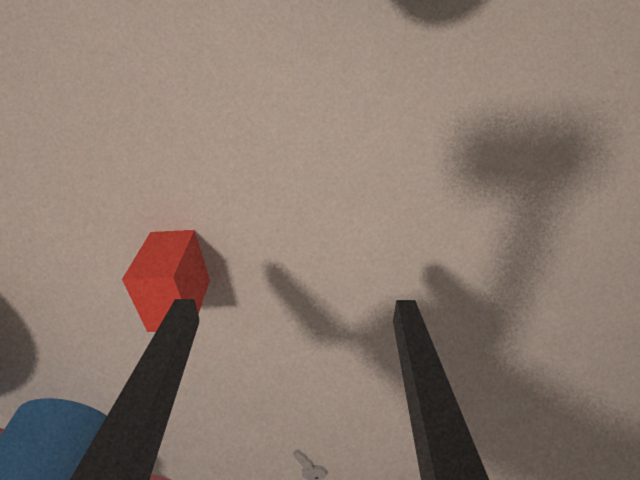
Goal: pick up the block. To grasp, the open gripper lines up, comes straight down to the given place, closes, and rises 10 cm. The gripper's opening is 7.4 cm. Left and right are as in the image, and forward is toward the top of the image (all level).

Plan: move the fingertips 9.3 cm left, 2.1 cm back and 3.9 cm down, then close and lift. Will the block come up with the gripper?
No

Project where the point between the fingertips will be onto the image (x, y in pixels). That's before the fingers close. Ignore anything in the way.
[110, 280]

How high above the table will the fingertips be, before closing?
1.9 cm
